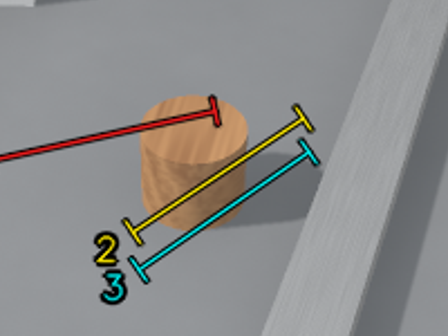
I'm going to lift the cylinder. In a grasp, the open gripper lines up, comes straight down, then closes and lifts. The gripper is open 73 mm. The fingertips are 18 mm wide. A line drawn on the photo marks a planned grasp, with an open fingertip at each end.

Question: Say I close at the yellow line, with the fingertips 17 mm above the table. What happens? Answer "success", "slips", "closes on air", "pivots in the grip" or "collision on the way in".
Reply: success
